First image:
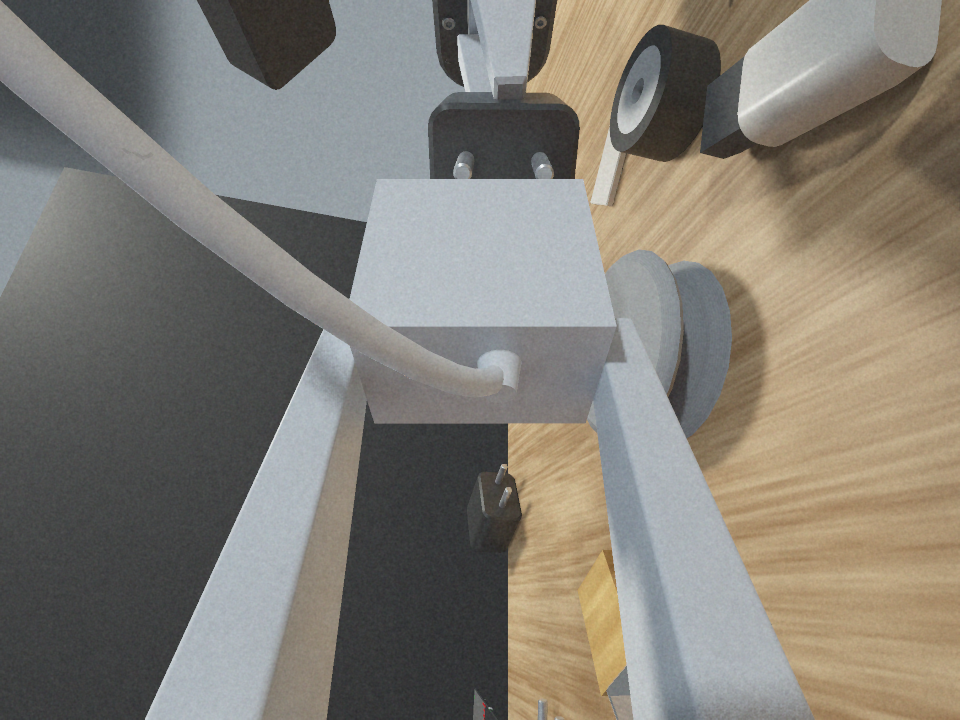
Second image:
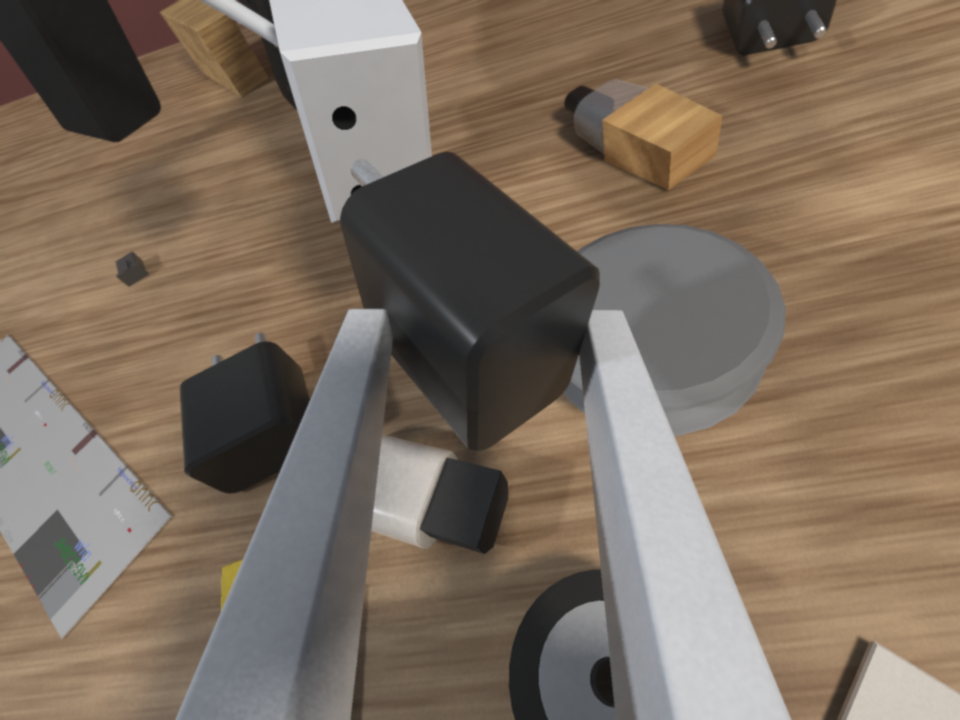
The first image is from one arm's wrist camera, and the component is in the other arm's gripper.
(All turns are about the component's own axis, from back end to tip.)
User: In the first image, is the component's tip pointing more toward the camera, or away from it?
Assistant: Toward
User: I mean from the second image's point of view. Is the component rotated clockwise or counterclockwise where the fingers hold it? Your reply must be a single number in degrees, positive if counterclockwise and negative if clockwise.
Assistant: -1
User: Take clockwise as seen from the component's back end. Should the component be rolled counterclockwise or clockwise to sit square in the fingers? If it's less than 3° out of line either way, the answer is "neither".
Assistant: neither
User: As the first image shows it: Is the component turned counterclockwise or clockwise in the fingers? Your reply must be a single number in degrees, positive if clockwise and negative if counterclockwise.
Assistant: -1
